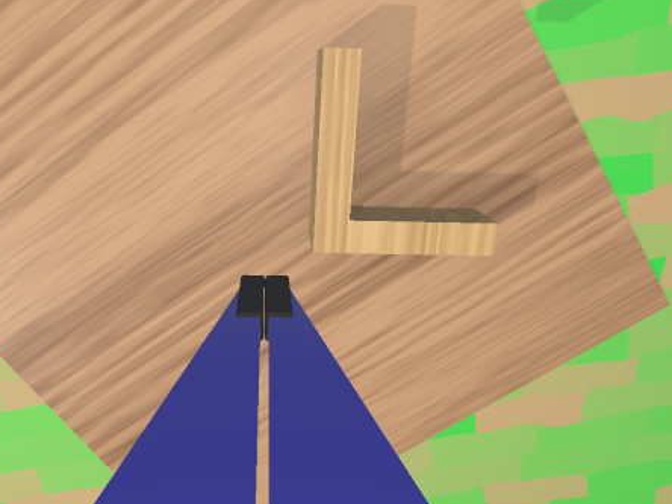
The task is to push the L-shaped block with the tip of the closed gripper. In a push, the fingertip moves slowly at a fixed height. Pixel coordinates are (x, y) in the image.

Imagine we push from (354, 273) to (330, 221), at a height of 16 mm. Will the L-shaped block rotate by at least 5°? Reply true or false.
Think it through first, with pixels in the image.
In the image, it goes mostly up.
The center of mass is at (368, 186).
The push's line passes left of the center of mass.
Pushing up, left of the center of mass, turns it clockwise.
Answer: true
